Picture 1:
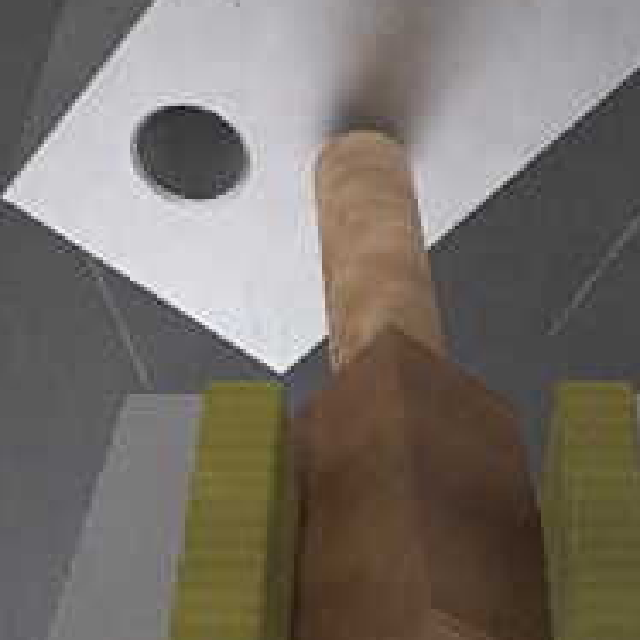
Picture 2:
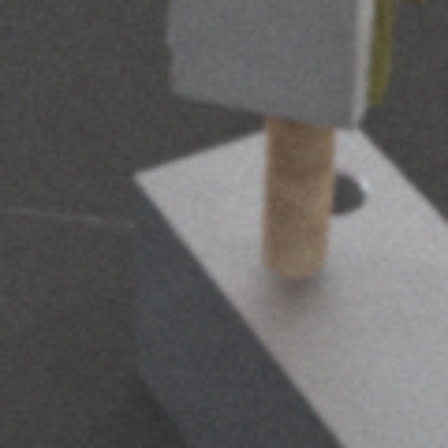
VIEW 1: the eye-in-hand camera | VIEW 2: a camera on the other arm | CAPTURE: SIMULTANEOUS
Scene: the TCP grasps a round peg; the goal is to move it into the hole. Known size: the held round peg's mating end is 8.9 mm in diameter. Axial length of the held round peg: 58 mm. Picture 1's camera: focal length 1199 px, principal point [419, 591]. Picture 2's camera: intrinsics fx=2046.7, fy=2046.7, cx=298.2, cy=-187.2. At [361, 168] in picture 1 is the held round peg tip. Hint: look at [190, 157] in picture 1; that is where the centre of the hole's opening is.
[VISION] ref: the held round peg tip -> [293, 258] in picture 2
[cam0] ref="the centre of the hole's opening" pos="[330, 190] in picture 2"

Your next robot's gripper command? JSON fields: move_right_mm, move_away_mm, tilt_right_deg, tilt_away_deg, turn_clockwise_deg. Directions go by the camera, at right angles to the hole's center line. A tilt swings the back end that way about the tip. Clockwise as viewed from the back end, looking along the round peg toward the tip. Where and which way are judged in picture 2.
{"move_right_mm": 4.6, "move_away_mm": 14.7, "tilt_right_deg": -1, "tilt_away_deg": 7, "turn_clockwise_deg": 0}
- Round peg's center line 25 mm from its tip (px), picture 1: [386, 350]
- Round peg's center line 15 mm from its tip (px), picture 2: [298, 177]
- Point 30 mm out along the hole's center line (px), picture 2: [340, 10]
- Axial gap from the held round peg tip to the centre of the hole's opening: 0.5 mm
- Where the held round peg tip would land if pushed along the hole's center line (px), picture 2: [293, 261]
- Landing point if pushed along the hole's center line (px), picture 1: [361, 165]

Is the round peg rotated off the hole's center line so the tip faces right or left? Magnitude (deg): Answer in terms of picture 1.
6 deg left

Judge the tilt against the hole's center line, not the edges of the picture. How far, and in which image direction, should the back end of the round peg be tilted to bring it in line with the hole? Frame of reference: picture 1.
6° to the left
